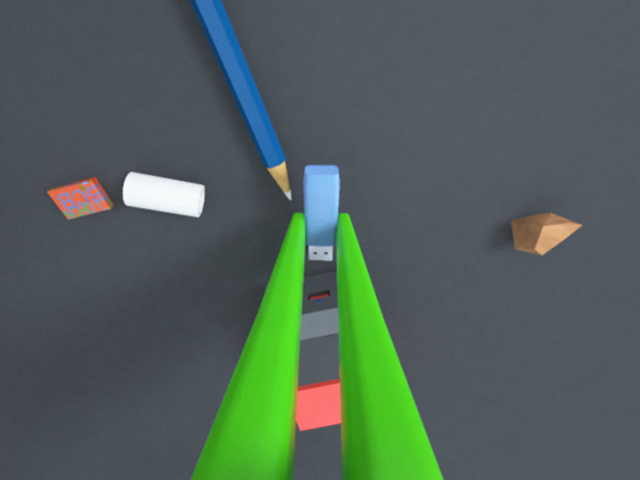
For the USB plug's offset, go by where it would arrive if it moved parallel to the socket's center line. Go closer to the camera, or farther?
Closer.
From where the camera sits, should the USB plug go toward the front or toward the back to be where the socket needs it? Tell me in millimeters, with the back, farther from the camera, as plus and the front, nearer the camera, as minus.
-4.9 mm
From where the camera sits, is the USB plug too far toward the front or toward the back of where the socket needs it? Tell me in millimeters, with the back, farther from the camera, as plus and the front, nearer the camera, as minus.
+4.9 mm
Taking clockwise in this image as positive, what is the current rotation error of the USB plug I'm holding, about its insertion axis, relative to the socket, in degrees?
+7.1°
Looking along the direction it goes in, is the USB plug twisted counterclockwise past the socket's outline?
No.
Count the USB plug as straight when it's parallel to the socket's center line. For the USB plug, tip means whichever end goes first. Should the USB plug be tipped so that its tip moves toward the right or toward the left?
Its tip should move toward the right.
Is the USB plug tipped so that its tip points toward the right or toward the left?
Its tip points toward the left.
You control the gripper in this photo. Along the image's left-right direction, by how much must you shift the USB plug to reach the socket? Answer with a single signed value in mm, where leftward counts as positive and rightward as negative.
+5.4 mm
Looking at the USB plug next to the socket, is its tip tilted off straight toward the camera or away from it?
Its tip is tilted off away from the camera.
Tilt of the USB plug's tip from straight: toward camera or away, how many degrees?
Away, 13.7°
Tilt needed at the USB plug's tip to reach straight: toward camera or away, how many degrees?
Toward, 13.7°
